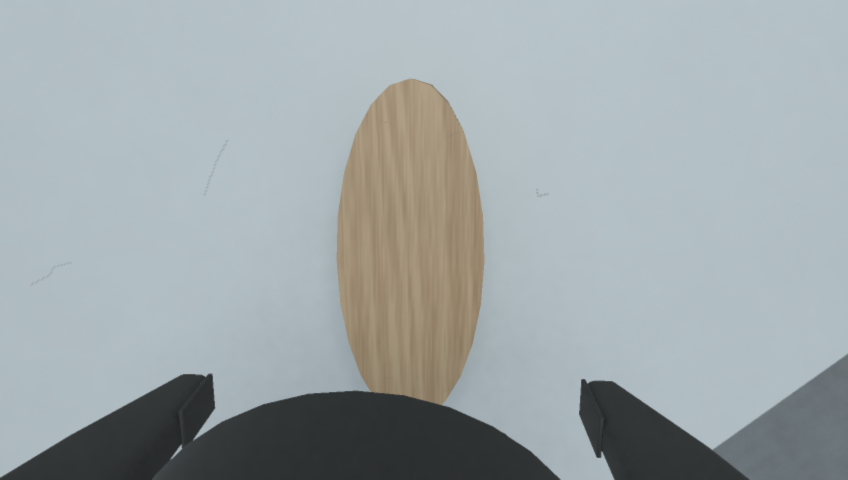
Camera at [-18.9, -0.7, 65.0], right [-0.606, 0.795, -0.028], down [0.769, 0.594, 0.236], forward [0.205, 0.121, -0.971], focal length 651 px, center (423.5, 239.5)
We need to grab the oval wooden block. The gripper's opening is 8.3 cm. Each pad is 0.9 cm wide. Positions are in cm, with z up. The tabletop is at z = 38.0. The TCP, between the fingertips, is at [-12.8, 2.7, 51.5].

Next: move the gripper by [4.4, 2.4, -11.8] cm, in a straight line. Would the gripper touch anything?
No

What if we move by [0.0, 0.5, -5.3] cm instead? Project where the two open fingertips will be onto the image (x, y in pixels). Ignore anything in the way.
[286, 321] and [557, 325]

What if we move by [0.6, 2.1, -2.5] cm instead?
[299, 408] and [607, 413]

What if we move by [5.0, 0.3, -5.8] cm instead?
[200, 424] and [451, 429]
